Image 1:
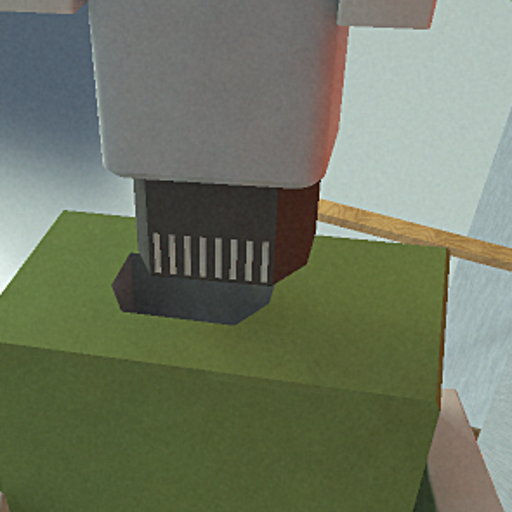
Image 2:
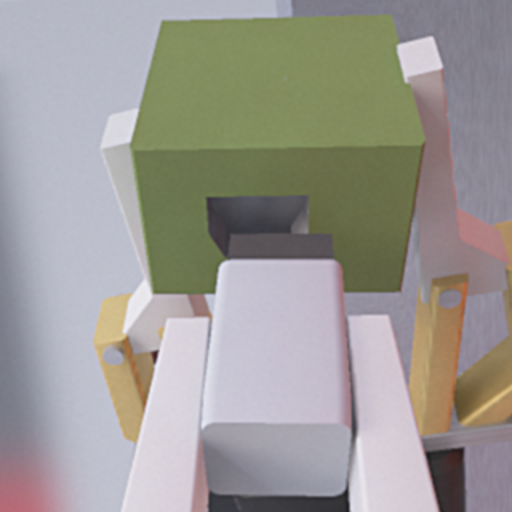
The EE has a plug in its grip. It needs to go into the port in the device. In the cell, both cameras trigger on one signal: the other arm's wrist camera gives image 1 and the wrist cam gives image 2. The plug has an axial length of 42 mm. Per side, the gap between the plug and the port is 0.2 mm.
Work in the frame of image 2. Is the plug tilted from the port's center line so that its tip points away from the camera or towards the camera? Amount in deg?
2° away
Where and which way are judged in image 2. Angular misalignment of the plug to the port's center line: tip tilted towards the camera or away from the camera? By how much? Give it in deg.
2° away
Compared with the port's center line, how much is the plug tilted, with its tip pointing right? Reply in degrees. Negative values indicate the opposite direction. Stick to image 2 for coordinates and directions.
1
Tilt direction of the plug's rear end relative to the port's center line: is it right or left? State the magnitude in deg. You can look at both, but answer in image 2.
1° left
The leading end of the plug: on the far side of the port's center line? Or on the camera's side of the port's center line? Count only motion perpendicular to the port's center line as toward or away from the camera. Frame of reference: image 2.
far side
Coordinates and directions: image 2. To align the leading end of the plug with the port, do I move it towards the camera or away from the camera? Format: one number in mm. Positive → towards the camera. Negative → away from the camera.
3
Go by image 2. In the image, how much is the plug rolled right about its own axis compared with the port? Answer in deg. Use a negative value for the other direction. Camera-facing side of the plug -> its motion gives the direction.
0
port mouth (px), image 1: (191, 288)
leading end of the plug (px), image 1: (223, 254)
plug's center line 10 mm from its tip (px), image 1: (223, 138)
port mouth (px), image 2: (257, 227)
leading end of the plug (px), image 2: (281, 262)
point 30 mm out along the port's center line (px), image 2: (254, 354)
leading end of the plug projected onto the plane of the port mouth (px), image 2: (280, 242)
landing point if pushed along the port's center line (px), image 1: (221, 307)
